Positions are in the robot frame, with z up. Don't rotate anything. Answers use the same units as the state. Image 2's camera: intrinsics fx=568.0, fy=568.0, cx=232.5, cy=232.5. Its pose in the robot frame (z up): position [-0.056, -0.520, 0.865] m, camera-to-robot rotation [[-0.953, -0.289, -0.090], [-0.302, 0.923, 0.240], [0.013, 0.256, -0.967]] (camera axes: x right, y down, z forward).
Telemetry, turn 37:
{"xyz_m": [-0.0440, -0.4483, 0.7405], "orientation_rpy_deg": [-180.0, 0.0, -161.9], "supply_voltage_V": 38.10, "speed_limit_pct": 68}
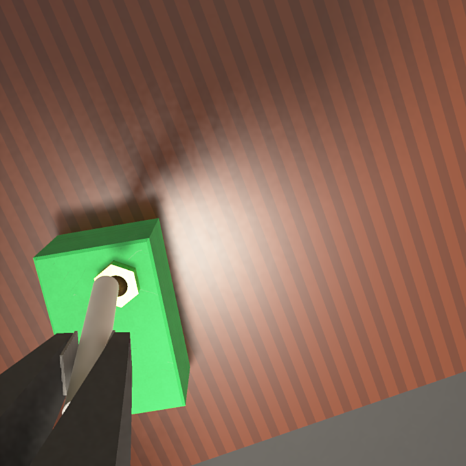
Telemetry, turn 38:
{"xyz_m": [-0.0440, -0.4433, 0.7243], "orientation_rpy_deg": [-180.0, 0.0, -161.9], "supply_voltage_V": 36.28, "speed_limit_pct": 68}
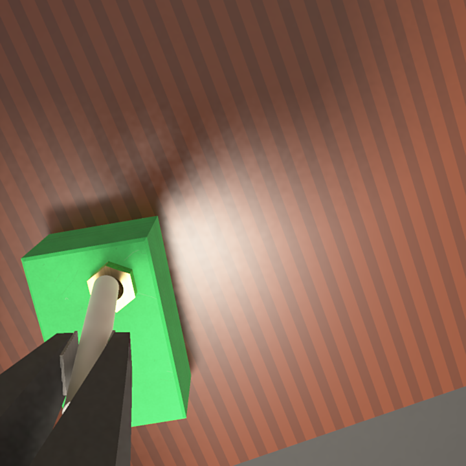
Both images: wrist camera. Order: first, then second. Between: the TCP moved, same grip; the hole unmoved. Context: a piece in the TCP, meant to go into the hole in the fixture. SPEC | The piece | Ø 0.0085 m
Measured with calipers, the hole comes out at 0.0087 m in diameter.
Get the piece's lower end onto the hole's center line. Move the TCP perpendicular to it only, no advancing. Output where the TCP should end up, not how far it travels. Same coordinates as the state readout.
[-0.0455, -0.4412, 0.7243]
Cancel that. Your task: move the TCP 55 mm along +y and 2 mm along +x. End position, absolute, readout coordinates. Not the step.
[-0.0420, -0.3883, 0.7243]
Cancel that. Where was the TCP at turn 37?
[-0.0440, -0.4483, 0.7405]
